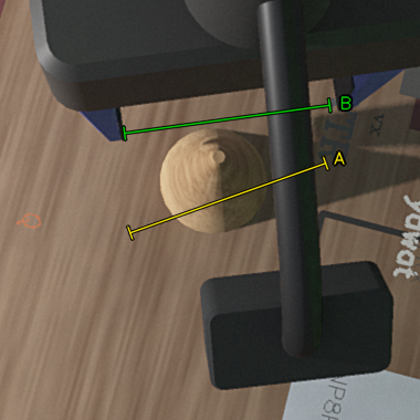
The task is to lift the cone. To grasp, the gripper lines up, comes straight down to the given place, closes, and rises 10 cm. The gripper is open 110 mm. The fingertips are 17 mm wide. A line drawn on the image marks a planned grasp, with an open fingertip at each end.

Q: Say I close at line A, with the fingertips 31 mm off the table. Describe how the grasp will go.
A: It slips out as the fingers close.
